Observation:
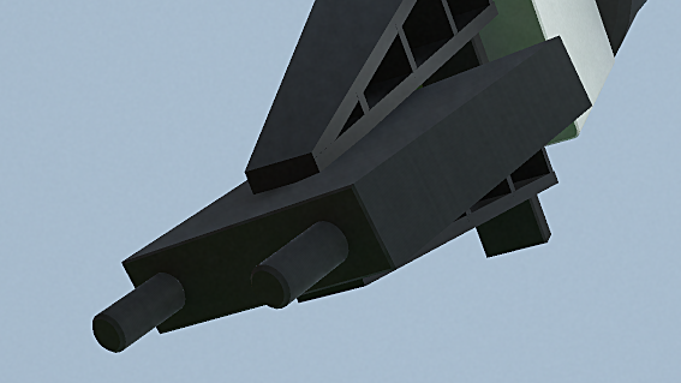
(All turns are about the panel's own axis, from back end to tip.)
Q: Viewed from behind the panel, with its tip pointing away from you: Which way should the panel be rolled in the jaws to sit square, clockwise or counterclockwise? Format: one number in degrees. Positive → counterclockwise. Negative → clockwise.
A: 7

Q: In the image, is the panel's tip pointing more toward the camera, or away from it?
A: Toward

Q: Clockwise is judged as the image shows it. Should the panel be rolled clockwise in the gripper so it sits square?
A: Yes
